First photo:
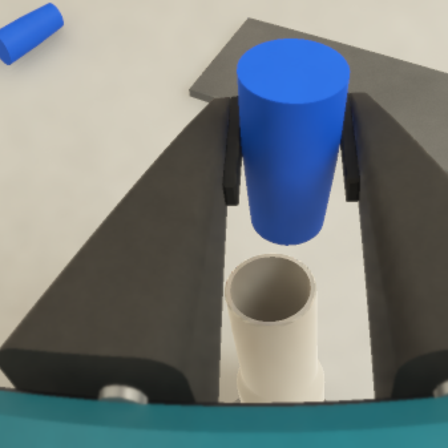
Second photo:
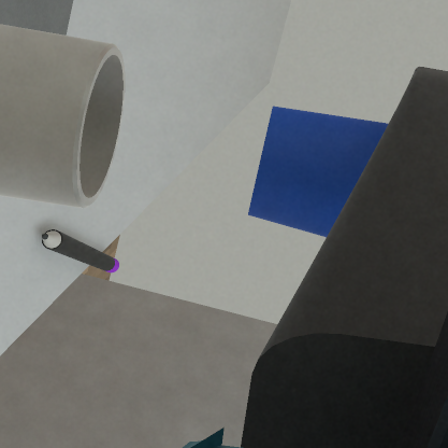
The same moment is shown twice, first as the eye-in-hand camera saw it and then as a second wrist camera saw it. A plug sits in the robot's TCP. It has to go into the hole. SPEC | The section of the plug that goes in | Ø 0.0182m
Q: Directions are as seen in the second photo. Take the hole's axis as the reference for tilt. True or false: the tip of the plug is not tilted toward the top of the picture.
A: False
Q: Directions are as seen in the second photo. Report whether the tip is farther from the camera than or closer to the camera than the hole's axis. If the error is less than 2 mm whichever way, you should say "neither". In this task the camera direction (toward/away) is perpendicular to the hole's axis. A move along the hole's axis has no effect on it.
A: farther
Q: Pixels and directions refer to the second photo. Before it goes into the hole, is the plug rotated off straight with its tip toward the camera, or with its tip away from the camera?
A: It's rotated with its tip toward the camera.
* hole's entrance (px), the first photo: x=270, y=288
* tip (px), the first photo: x=287, y=217
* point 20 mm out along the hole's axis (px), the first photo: x=264, y=232
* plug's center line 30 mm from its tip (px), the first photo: x=292, y=104
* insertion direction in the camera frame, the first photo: [0.05, 0.81, 0.59]
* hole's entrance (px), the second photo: x=103, y=126
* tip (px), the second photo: x=260, y=160
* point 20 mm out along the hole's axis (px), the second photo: x=259, y=151
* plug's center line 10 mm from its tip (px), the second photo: x=330, y=175
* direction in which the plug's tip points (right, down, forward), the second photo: [-0.96, -0.22, -0.16]
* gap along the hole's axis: 20.0 mm
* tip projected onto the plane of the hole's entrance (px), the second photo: x=112, y=136
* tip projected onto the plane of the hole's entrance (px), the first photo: x=291, y=273
